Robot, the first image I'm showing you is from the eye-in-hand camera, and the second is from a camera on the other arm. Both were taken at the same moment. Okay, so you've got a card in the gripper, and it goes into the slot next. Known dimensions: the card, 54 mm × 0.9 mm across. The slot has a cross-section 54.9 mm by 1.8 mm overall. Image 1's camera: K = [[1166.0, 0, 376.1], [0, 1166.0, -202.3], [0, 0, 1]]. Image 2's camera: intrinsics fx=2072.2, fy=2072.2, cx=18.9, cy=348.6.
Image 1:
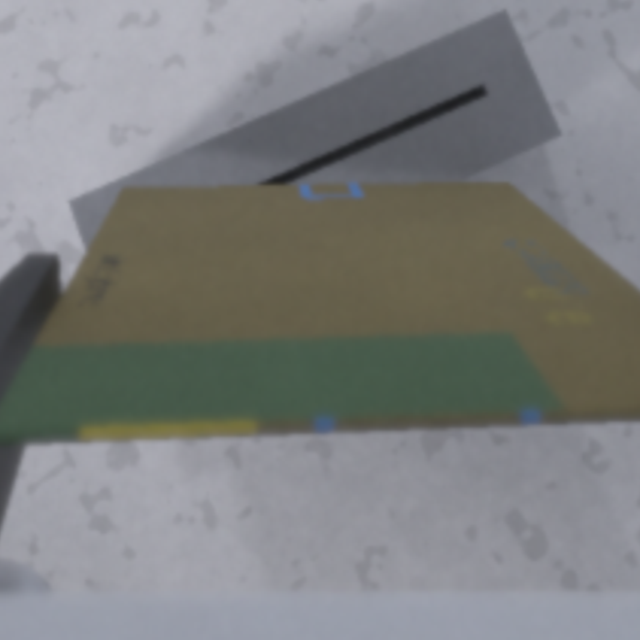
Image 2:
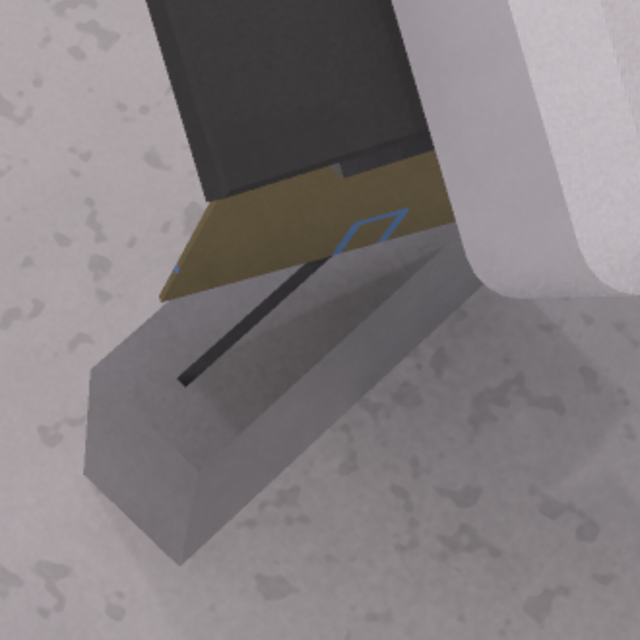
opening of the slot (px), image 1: (312,165)
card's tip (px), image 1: (318,187)
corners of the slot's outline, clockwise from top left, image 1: (138,236), (479,85), (484,96), (142,248)
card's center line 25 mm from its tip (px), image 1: (331,226)
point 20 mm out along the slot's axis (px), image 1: (299,177)
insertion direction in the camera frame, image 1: [0.03, 0.23, 0.97]
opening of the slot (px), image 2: (326,253)
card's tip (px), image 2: (347,248)
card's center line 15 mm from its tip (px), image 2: (385,196)
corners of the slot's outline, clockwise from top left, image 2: (179,375), (455,129), (465,137), (189,384)
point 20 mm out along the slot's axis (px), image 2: (347,177)
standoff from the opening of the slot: 4.9 mm
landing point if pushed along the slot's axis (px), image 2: (342,266)
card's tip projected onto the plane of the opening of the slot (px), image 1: (321,184)
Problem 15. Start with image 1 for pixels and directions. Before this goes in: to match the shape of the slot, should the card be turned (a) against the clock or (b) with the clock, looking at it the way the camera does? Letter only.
a
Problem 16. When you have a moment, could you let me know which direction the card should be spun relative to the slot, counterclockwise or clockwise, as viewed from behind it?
Counterclockwise
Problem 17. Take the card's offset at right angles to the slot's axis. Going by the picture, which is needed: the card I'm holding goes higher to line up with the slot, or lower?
higher
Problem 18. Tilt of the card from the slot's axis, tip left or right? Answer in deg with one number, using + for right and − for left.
-8
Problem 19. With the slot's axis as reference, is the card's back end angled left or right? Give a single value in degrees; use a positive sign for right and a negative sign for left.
8
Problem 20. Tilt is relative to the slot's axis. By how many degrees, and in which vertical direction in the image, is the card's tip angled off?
5° up
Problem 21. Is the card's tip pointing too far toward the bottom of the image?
No
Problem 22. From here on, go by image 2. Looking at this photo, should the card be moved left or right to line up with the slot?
It should be moved left.
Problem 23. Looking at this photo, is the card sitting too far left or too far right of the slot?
It's sitting too far right.
